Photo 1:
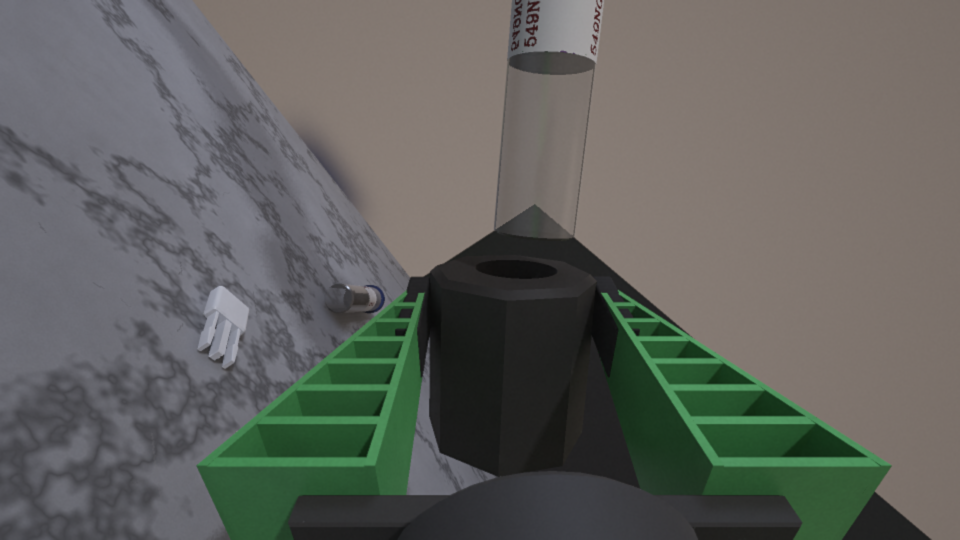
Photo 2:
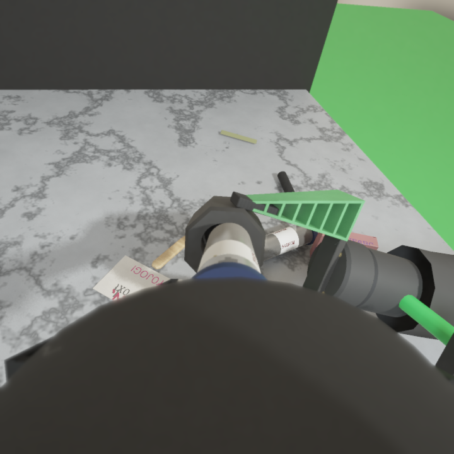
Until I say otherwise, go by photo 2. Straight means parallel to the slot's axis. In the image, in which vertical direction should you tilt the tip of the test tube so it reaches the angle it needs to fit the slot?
Up
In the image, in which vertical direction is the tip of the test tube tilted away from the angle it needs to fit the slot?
Down
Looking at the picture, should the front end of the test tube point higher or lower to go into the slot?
higher
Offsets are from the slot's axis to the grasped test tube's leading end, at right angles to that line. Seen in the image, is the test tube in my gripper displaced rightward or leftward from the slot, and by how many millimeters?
Rightward, 4.6 mm
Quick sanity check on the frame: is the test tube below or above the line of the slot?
Above
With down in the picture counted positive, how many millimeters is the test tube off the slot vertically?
-3.9 mm
